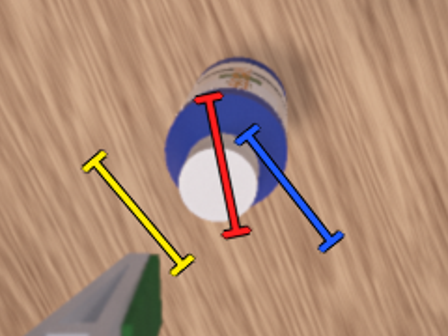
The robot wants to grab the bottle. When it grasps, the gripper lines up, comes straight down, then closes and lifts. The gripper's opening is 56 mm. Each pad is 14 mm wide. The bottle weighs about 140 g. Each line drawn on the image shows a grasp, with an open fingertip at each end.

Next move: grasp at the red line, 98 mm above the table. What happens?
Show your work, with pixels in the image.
Open fingertips: (208, 97) and (236, 232)
Way in: clear.
The fingers overlap it by 20 mm from their tips.
Width at the pads: 27 mm
Once gripped, the pads press on it head-on.
Weight: about 140 g
Center of mass: (232, 130), 0 mm horizontally from the middle of where it's gripped
The pads can hold that.
Answer: It's held firmly, and lifts cleanly.
